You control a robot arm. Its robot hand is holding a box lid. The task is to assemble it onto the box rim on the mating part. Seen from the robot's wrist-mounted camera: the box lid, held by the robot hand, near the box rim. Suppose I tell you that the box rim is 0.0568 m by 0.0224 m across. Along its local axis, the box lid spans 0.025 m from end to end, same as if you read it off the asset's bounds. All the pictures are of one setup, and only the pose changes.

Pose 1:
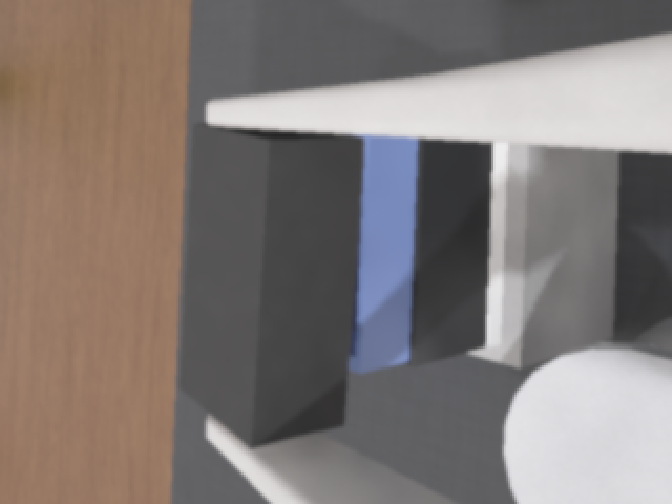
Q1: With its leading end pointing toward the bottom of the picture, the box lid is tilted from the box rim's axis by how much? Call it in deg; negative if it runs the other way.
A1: -1
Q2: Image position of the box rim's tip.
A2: [325, 243]

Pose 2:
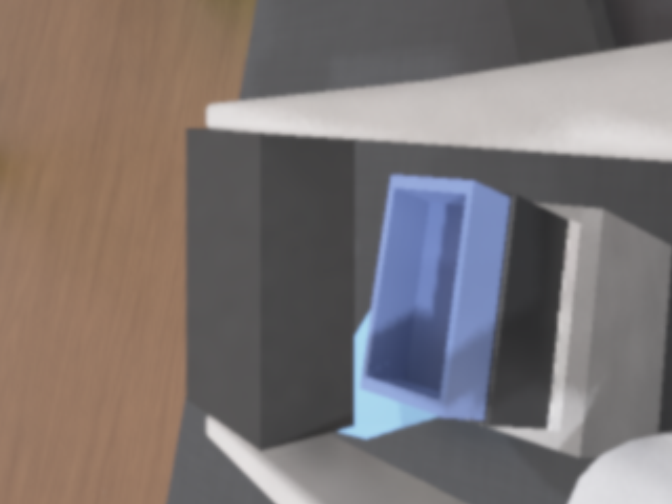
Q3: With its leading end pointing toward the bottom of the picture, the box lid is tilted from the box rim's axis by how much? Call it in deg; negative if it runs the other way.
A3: -17
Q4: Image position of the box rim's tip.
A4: [415, 286]

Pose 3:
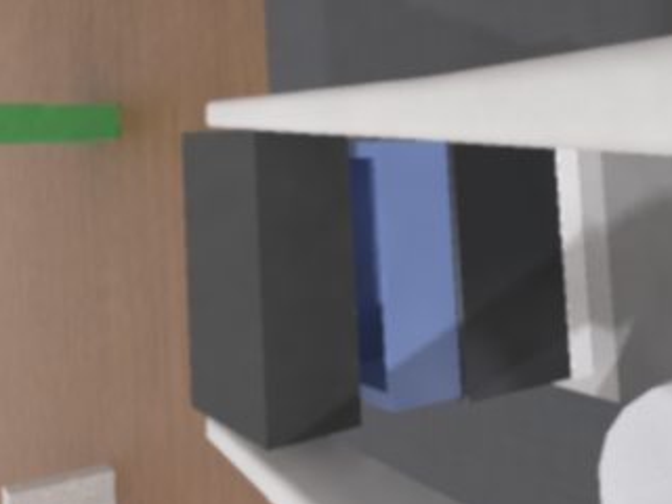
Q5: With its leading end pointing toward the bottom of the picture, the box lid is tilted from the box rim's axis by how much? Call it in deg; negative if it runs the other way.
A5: -1
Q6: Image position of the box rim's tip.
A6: [348, 268]

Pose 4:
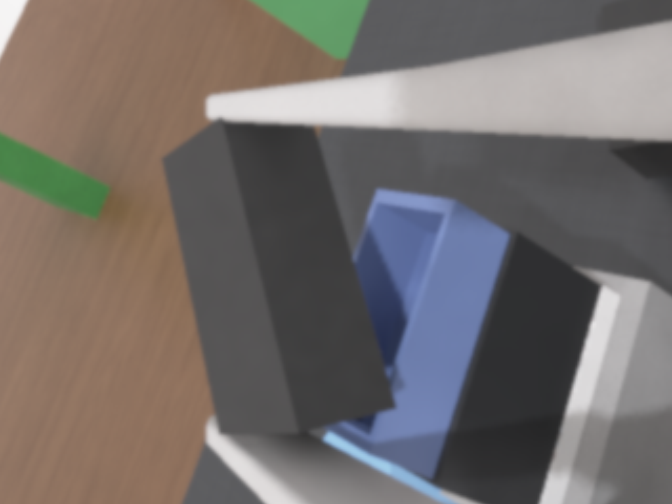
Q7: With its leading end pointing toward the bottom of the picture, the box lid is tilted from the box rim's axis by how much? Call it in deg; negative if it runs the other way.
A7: -26
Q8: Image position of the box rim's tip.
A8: [373, 309]

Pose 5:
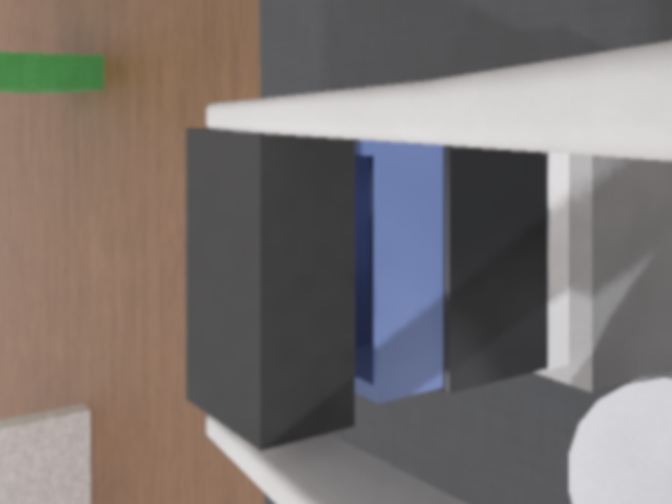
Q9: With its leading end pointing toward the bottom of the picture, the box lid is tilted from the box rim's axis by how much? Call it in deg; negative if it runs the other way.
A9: 0
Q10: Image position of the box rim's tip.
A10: [340, 261]

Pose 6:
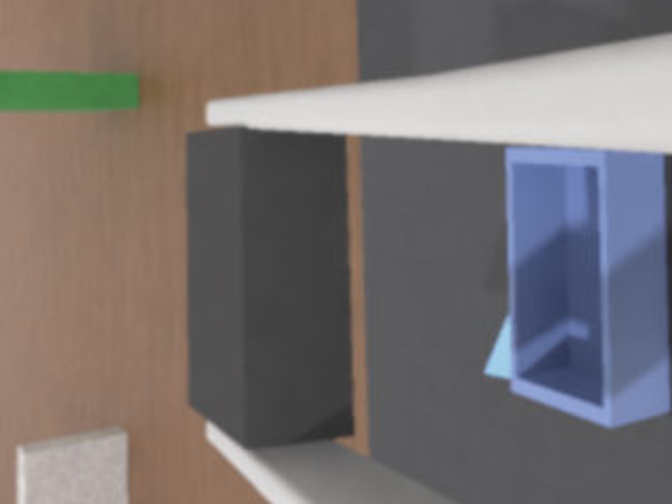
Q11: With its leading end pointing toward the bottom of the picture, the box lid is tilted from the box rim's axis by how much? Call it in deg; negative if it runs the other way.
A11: 3
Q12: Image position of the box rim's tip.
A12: [555, 277]

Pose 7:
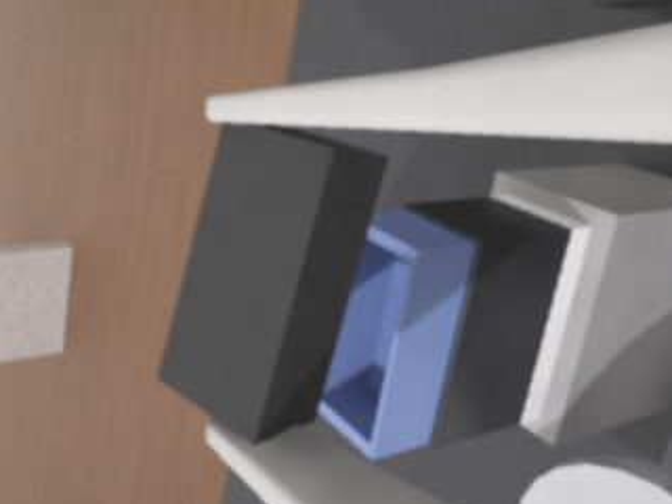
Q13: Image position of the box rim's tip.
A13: [360, 334]

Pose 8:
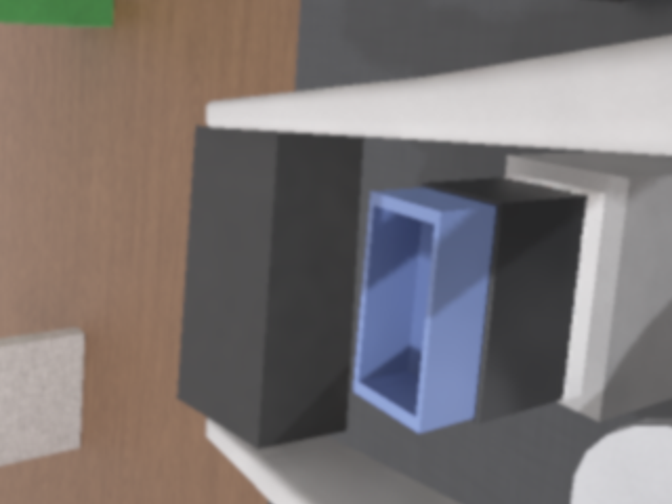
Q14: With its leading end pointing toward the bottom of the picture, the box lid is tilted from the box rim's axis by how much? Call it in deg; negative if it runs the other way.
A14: 3
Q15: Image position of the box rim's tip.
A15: [394, 307]
